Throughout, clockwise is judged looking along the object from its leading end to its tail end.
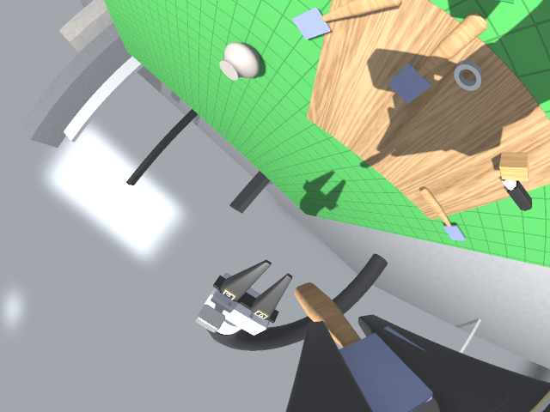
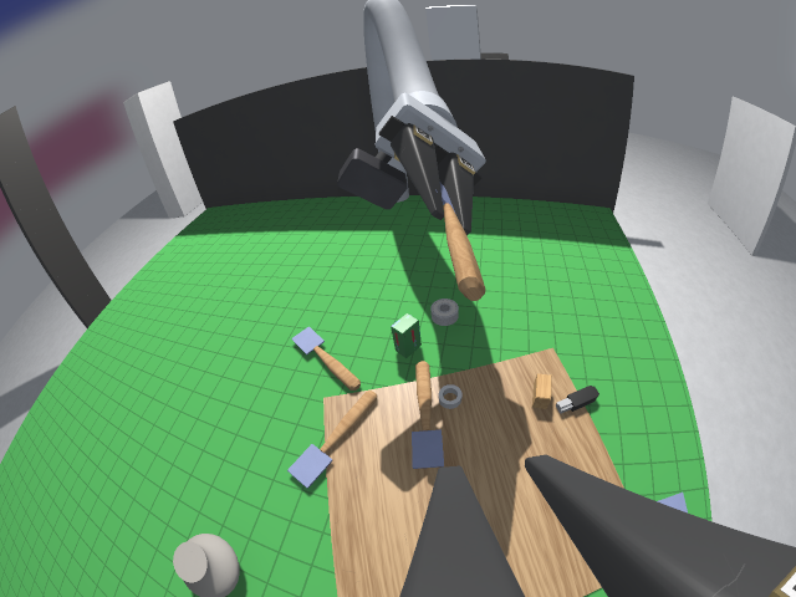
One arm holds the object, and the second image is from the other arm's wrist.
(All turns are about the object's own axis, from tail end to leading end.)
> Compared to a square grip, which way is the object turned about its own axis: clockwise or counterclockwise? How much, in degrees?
Clockwise, 16°
